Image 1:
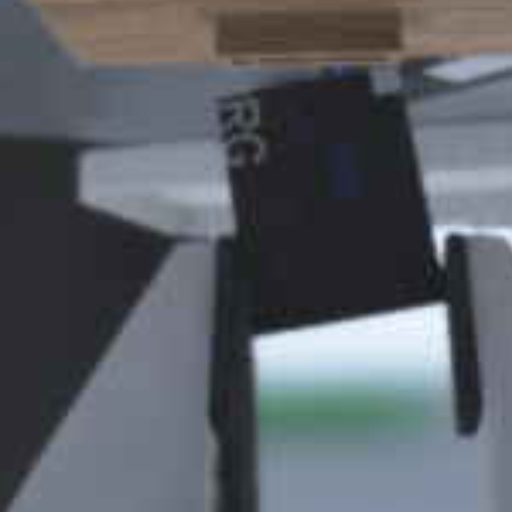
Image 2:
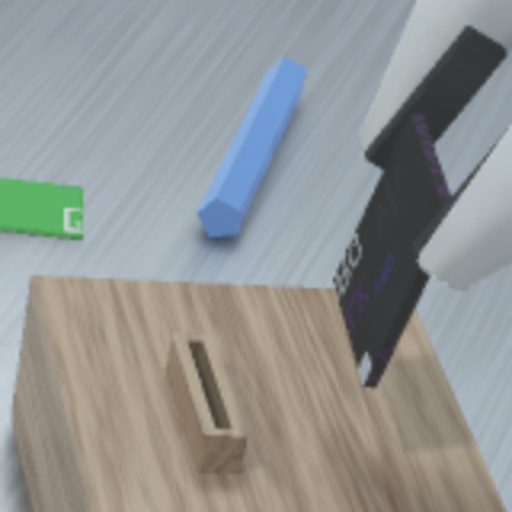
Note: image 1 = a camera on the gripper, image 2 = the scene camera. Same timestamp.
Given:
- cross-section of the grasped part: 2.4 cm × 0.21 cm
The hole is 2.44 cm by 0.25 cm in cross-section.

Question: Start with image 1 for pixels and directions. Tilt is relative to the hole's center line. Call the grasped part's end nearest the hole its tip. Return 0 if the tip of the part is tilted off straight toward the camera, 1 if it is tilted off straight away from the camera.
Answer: 1

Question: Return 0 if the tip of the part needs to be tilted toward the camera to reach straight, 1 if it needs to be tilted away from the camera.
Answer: 0

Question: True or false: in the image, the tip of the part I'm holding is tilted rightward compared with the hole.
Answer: False

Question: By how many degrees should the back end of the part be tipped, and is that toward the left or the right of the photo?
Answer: 8°, toward the left.

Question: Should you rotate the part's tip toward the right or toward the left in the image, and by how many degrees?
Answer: Toward the right, 8°

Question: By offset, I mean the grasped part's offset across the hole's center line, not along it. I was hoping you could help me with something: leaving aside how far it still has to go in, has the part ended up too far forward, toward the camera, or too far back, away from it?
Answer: forward

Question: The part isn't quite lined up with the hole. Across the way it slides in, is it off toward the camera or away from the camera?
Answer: toward
